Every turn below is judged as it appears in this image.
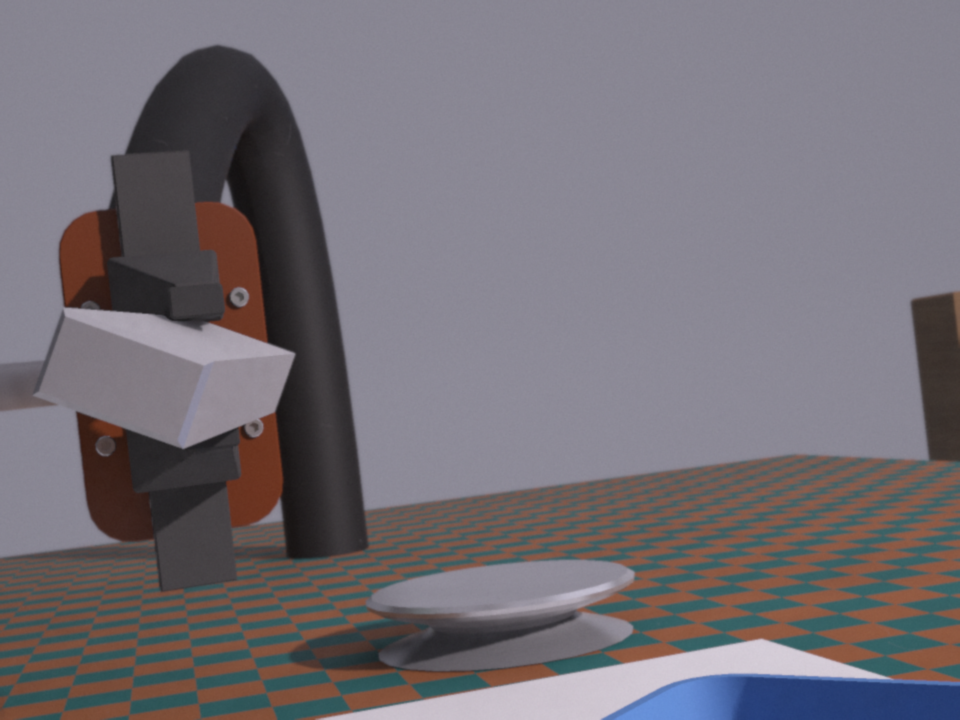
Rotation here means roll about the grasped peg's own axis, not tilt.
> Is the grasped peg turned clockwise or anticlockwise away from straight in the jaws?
Clockwise
